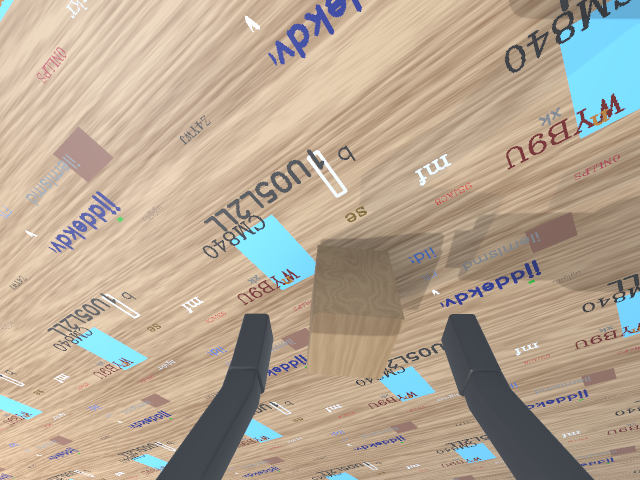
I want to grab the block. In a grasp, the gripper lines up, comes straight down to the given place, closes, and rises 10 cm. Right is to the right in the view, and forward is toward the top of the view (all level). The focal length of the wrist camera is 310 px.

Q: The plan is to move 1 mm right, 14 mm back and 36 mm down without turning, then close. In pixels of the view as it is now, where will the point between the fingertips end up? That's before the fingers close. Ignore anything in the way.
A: (351, 288)

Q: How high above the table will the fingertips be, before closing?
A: 11 mm

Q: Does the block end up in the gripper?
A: Yes
